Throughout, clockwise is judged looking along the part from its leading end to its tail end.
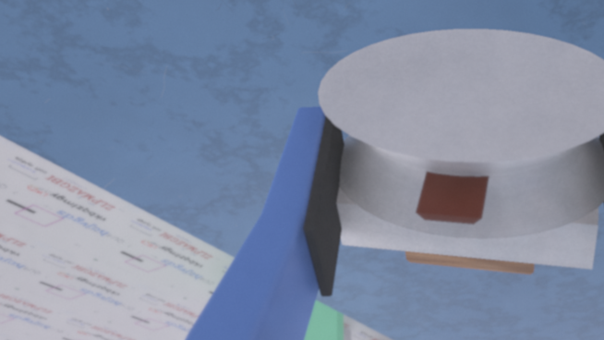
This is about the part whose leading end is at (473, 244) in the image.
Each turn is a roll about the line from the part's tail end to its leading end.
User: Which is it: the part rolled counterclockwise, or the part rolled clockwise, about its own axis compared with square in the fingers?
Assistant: counterclockwise
